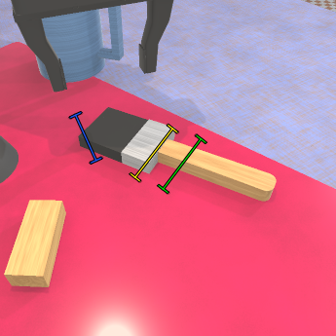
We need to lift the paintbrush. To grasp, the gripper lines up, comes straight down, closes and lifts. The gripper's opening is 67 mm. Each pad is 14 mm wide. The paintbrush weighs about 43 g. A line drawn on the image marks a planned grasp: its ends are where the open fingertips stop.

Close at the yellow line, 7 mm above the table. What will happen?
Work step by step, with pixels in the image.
Open fingertips: (135, 177) and (172, 128)
Way in: clear.
The fingers overlap it by 6 mm from their tips.
Width at the pads: 48 mm
Once gripped, the pads press on it head-on.
Weight: about 43 g
Center of mass: (156, 147), 2 mm horizontally from the middle of where it's gripped
The pads can hold that.
Answer: It's held firmly, and lifts cleanly.
